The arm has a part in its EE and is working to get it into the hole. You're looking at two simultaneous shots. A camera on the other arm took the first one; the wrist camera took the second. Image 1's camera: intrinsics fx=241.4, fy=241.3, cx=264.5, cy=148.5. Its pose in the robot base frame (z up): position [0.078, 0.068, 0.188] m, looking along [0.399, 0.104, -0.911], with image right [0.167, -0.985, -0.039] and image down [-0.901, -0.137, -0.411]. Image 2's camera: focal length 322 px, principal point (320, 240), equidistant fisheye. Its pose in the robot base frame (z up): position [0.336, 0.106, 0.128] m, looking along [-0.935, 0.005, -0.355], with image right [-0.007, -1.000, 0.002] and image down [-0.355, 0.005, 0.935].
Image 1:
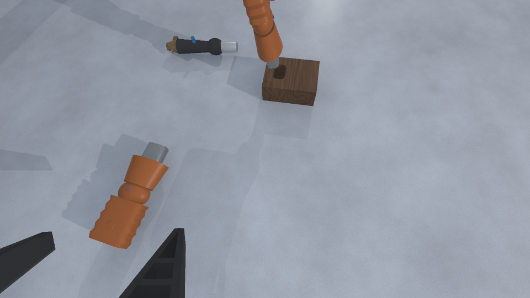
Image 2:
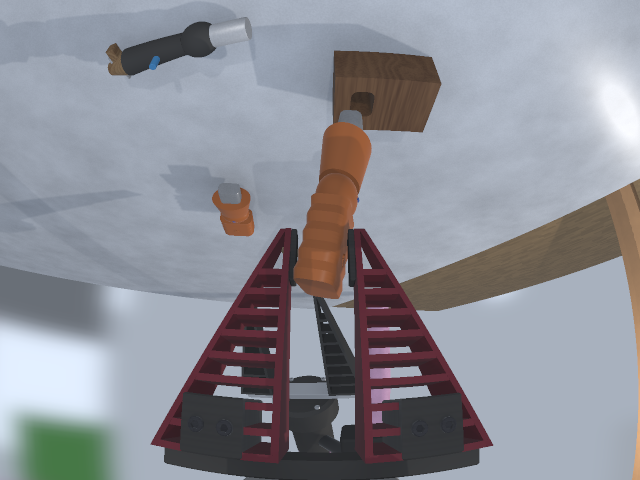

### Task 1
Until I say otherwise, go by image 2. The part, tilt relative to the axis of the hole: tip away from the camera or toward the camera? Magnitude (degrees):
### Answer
away, 2°
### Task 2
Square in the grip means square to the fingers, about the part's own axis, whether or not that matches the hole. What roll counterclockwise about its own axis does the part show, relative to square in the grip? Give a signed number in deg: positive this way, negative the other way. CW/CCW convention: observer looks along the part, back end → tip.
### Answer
9
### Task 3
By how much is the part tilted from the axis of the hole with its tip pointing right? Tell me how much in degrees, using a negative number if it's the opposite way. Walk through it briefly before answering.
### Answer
Tip at (352, 121)
50 mm back along its center line: (331, 221)
If it were straight, that would be at (359, 224)
The difference has a component of 26.7 px left
At about 2.71 px/mm, that's 26.7 / 2.71 = 9.9 mm
Its back end leans asin(9.9 / 50) = 11° that way, so its tip points right
=> 11
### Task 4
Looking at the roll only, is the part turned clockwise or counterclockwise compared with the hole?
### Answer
counterclockwise
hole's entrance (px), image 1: (279, 71)
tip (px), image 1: (273, 61)
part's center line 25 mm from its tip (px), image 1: (266, 37)
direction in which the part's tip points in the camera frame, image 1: [0.23, 0.44, 0.87]
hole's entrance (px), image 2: (361, 104)
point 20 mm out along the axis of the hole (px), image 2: (365, 137)
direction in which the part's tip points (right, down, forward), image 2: [0.20, -0.91, 0.35]
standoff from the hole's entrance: 11.0 mm
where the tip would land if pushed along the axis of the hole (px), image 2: (350, 104)
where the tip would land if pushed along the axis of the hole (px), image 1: (273, 70)
